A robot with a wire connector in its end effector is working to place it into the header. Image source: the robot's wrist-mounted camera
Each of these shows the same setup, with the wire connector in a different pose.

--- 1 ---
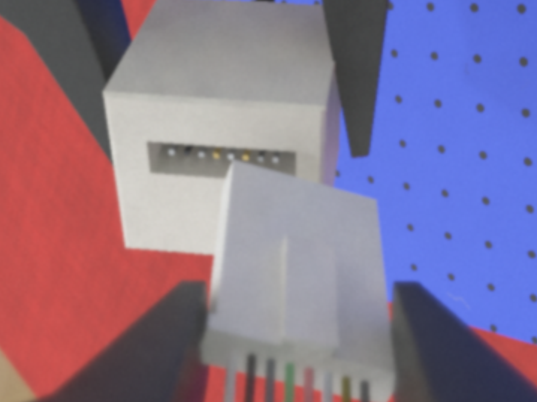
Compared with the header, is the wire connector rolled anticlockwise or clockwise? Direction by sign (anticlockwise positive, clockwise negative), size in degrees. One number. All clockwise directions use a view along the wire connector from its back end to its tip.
-19
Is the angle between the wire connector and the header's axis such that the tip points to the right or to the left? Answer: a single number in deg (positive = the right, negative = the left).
-7
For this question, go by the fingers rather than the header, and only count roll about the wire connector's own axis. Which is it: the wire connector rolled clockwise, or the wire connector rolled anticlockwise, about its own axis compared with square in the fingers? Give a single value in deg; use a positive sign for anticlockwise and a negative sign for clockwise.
-19
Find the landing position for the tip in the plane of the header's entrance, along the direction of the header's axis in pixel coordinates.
(303, 172)
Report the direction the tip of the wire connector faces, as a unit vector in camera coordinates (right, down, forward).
[0.00, -0.59, 0.81]

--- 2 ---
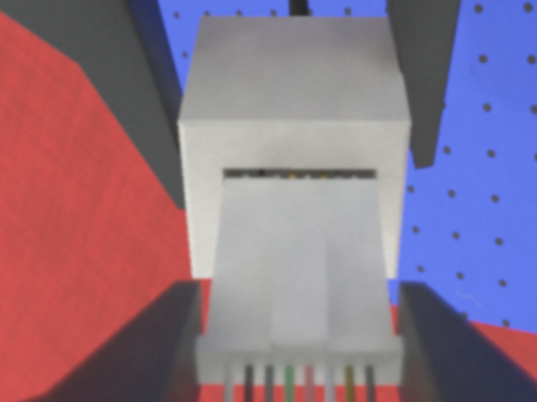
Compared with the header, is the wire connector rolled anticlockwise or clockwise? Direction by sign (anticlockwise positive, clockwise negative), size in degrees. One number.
0
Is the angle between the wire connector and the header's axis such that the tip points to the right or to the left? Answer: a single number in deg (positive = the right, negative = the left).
0
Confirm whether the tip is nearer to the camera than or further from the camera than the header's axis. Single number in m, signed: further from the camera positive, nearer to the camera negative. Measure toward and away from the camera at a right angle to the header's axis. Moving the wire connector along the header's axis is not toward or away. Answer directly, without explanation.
0.0000
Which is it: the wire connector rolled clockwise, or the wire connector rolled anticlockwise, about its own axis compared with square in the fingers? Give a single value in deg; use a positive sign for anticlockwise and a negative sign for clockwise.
0
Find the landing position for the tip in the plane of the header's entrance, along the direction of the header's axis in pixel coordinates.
(300, 185)
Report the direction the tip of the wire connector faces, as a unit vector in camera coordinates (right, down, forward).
[0.00, -0.59, 0.81]

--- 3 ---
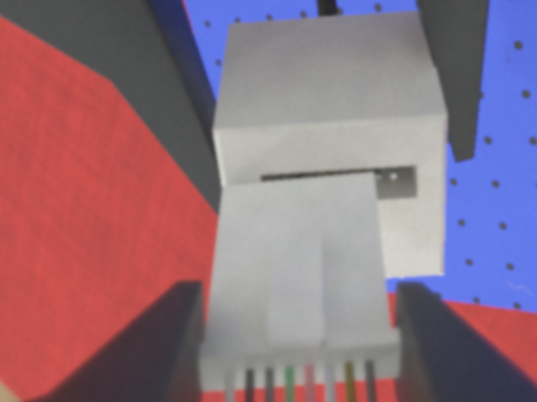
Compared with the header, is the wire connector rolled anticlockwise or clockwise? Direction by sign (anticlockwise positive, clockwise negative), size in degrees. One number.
2
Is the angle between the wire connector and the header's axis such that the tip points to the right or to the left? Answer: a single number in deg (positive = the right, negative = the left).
0
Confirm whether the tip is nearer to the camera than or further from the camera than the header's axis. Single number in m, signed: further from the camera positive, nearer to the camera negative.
0.0003
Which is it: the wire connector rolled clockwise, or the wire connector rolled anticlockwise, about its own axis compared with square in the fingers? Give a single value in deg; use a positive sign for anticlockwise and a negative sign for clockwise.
7
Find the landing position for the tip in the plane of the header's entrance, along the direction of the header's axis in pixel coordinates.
(300, 189)
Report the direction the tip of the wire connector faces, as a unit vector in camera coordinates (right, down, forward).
[0.00, -0.59, 0.81]

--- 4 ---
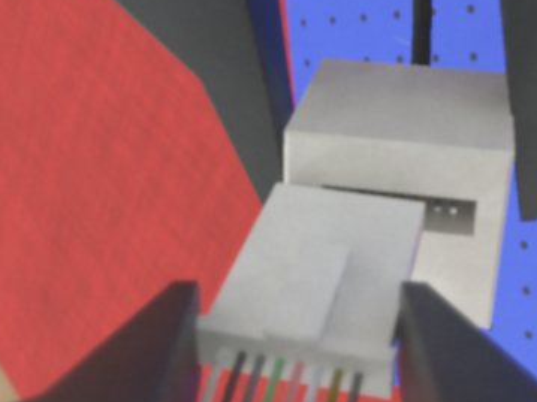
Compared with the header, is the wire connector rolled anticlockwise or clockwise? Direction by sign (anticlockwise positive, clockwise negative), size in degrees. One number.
0
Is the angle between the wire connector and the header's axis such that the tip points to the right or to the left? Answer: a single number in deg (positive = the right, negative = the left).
3
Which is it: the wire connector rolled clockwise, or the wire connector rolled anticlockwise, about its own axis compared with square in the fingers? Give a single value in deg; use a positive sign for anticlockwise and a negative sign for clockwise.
0
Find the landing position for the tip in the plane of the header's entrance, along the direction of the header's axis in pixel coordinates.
(350, 201)
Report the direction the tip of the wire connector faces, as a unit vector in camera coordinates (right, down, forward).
[0.25, -0.51, 0.82]

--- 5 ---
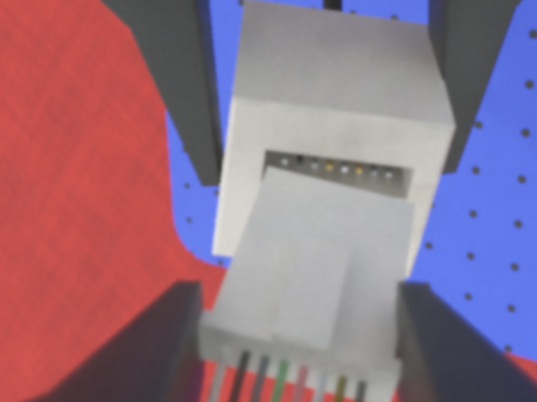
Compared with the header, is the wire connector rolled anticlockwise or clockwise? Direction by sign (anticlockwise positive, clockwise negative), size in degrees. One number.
-1
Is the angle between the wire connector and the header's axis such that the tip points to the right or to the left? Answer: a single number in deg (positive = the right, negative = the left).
10
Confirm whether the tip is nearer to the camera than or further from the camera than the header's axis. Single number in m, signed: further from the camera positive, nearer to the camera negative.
0.0001
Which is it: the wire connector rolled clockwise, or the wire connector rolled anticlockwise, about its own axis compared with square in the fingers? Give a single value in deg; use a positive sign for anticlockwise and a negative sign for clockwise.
-9
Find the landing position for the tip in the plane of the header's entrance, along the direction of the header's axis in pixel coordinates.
(337, 175)
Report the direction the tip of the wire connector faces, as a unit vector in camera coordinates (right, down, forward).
[0.19, -0.56, 0.81]

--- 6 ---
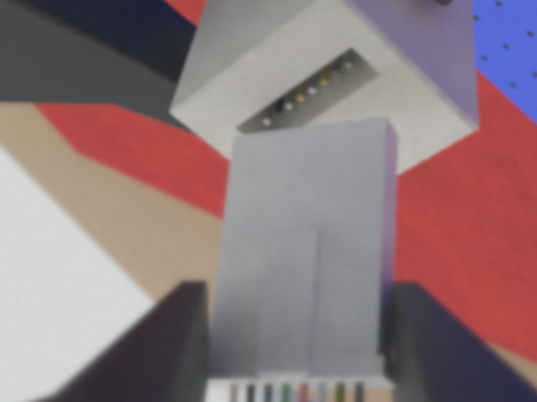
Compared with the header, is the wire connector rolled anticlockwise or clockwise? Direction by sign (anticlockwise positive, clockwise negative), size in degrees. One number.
-23
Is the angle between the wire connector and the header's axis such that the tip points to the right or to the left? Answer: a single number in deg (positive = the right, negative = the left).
-4
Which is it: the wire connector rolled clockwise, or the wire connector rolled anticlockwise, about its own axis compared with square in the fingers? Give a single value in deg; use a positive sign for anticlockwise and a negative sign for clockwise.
23
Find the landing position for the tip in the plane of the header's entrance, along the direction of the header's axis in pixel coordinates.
(319, 104)
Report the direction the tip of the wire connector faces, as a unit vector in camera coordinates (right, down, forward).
[0.08, -0.90, 0.43]

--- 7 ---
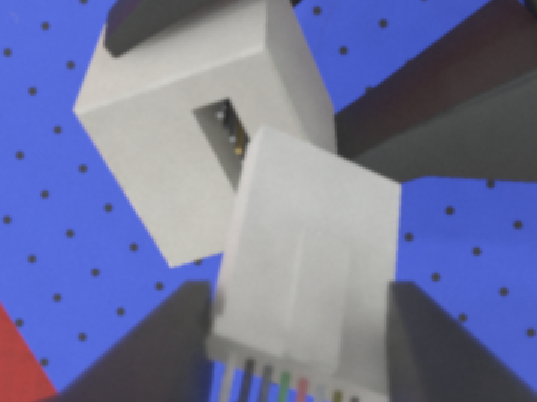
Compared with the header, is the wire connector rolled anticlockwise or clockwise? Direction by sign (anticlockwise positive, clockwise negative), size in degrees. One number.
41
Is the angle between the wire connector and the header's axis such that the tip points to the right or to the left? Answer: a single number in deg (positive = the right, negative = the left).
7
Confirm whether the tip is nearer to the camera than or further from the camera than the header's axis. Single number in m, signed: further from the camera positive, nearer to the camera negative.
-0.0045
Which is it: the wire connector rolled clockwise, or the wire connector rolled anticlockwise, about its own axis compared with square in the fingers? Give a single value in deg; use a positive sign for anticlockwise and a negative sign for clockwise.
-27
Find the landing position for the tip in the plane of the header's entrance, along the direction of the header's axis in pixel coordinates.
(323, 136)
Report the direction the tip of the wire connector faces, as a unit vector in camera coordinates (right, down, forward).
[0.12, -0.75, 0.65]
